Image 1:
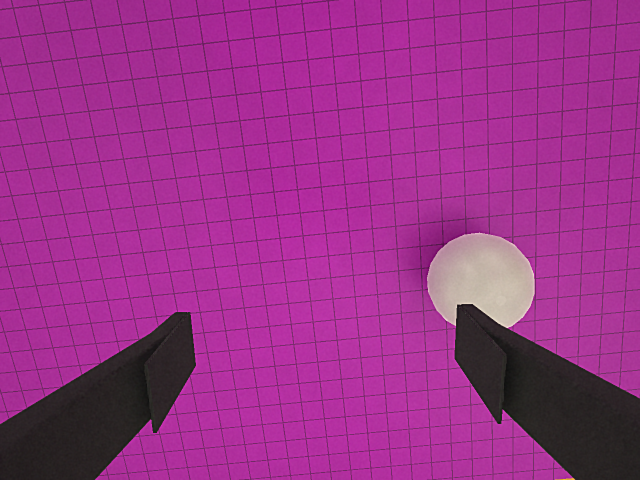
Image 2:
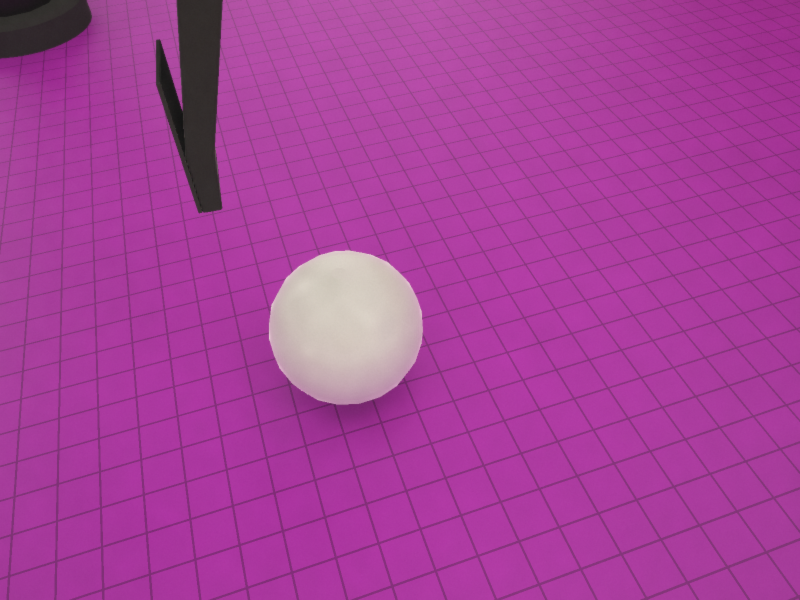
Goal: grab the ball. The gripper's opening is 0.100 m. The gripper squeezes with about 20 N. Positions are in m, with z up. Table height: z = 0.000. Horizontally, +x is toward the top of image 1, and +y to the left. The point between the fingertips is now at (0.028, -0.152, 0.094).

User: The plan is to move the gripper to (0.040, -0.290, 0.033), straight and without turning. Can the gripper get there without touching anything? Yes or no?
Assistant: No

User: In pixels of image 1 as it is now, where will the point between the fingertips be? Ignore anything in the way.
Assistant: (583, 262)

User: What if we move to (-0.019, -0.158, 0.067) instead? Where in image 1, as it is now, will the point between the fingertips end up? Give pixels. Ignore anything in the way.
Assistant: (335, 401)

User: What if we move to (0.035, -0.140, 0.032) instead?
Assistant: (300, 270)

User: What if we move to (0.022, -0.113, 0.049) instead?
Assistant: (242, 304)

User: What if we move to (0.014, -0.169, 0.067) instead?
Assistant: (360, 336)
